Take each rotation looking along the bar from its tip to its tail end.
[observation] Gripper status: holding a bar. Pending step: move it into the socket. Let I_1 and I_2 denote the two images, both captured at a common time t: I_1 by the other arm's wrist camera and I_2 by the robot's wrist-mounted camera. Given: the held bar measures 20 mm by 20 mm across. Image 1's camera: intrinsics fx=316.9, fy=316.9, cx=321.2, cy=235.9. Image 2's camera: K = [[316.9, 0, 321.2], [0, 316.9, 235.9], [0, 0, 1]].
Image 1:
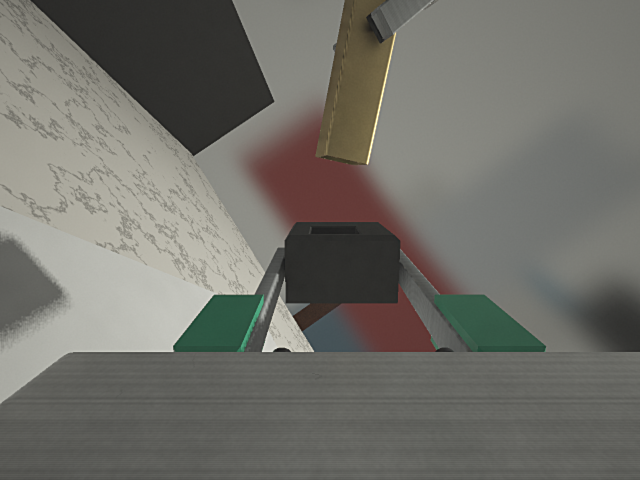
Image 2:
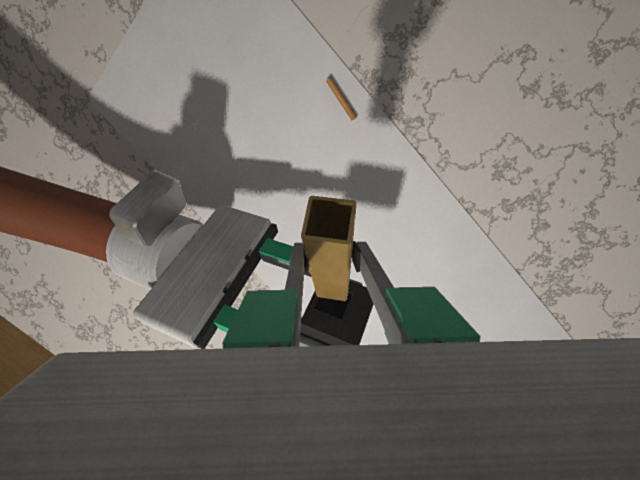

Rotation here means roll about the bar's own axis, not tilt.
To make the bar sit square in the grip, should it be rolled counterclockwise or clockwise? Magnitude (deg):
clockwise, 11.1°
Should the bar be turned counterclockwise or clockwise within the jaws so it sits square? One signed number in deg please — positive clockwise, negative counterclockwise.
11.1
